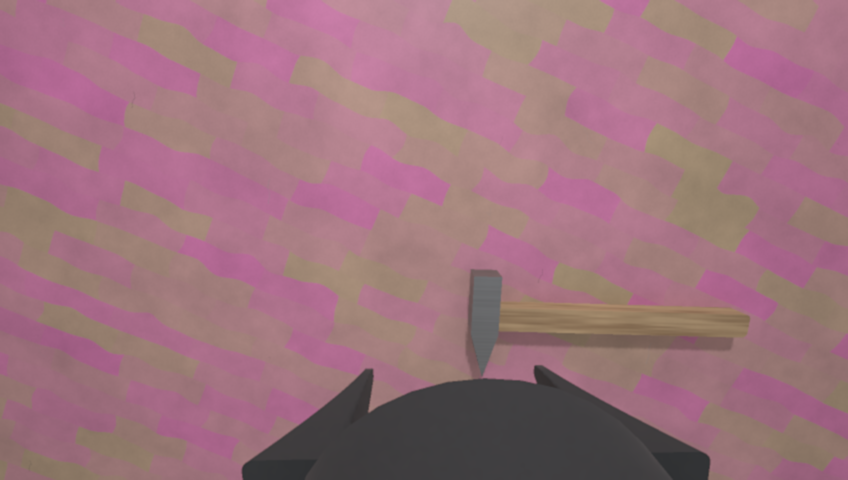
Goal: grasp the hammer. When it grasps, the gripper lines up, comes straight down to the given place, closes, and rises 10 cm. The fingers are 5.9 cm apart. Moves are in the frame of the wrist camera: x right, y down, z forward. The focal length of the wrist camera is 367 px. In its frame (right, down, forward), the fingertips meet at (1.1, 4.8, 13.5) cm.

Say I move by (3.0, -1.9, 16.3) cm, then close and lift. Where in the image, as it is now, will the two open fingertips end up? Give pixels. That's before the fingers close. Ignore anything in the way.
(438, 276) and (511, 274)

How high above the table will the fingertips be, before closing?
1.0 cm

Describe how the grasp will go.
It's held firmly, and lifts cleanly.

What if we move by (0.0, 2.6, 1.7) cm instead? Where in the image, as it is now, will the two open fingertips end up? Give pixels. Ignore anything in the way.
(379, 420) and (521, 417)

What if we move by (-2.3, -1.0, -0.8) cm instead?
(304, 353) and (474, 350)

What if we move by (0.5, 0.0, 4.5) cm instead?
(396, 339) and (516, 337)

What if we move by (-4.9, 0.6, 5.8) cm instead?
(295, 345) and (407, 342)
